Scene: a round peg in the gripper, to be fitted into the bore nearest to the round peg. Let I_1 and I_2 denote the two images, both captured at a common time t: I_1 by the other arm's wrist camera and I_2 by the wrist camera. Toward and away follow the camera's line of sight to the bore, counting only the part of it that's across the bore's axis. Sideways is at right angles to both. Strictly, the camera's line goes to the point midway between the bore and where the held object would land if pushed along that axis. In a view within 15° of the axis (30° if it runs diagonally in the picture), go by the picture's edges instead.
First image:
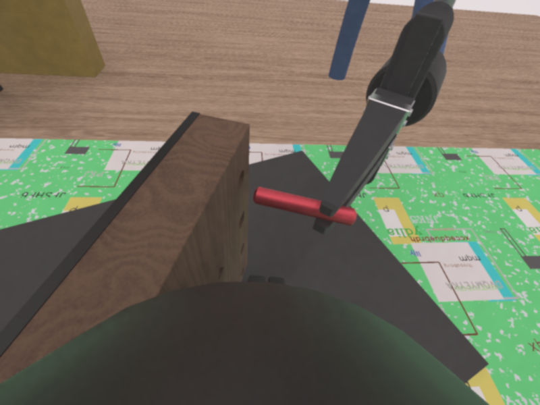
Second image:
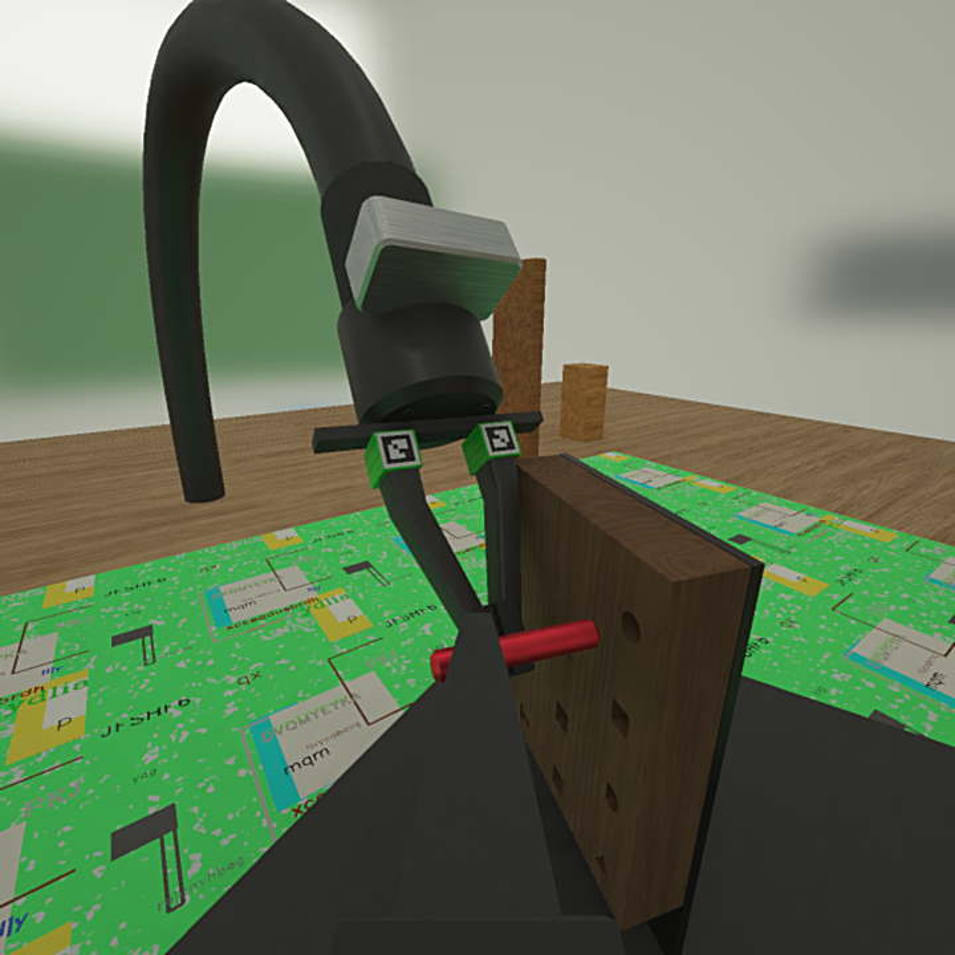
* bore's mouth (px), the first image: [241, 179]
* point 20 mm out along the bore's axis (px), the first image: [278, 187]
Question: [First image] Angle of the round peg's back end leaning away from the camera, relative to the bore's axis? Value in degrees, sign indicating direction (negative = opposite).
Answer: 0.0
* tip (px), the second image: [594, 632]
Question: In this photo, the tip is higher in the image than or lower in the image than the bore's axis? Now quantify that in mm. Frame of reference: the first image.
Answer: lower, 6 mm
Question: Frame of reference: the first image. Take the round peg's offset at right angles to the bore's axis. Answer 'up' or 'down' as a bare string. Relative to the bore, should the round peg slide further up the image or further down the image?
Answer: up
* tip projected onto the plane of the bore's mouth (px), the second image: [619, 626]
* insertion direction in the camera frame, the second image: [0.95, -0.10, 0.29]
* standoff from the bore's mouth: 9 mm
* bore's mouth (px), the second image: [630, 628]
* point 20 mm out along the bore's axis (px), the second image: [571, 641]
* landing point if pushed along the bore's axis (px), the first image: [238, 190]
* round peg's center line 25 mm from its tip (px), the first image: [302, 205]
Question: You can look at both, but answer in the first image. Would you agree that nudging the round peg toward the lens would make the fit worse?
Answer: Yes
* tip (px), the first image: [254, 194]
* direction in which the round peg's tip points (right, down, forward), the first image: [-0.97, -0.22, 0.10]
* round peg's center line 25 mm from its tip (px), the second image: [520, 648]
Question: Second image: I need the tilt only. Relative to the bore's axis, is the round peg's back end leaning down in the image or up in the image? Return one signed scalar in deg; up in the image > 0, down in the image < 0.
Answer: 0.0
